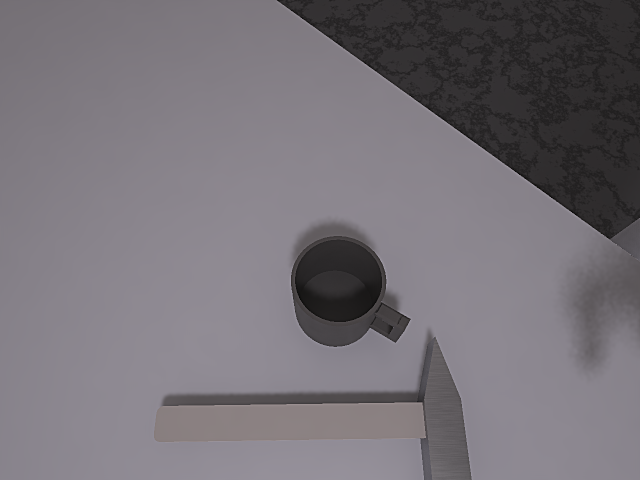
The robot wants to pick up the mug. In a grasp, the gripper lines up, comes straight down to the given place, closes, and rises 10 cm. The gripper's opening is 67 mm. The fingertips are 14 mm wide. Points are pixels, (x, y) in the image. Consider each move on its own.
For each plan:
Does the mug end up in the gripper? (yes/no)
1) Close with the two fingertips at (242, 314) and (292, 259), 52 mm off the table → no
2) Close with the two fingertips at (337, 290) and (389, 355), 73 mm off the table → yes
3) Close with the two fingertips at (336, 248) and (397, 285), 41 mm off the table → no
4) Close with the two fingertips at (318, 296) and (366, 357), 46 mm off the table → yes
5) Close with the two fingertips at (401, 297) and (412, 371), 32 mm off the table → no
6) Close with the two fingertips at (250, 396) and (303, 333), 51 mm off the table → no
